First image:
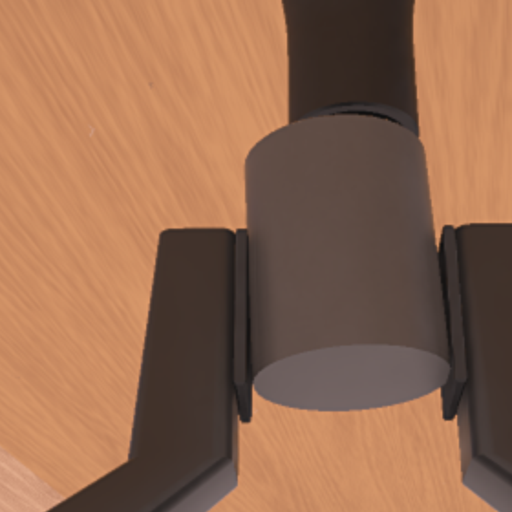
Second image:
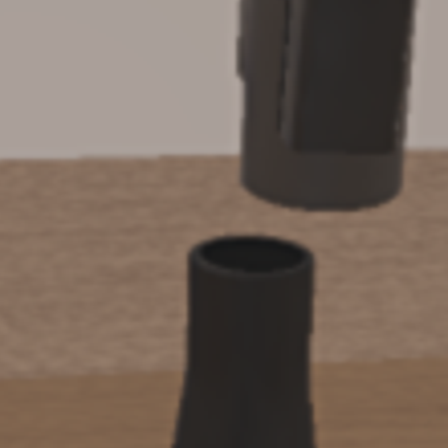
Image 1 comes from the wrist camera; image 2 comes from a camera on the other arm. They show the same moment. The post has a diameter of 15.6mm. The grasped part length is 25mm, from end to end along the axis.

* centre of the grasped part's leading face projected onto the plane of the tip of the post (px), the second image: [316, 245]
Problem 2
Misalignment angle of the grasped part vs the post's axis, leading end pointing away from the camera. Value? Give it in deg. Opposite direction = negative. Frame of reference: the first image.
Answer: 0
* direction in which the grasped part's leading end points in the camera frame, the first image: [-0.05, -0.90, 0.43]
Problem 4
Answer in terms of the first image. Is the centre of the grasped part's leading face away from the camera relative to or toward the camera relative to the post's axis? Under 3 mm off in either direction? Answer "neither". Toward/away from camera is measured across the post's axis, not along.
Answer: toward
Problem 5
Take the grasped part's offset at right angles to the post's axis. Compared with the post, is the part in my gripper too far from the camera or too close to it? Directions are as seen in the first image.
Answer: It's too close to the camera.
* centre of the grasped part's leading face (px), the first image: [334, 161]
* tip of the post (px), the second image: [252, 254]
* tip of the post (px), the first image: [353, 140]
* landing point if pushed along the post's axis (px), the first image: [332, 100]
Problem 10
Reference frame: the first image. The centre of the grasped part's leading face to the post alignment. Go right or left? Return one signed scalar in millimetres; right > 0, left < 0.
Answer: 2
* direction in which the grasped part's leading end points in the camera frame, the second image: [0.01, 0.94, 0.35]
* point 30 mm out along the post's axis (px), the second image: [262, 13]
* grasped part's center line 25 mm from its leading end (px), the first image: [351, 378]
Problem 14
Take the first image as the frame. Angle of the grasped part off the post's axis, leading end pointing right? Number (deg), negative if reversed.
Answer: -2
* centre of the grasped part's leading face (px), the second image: [319, 184]
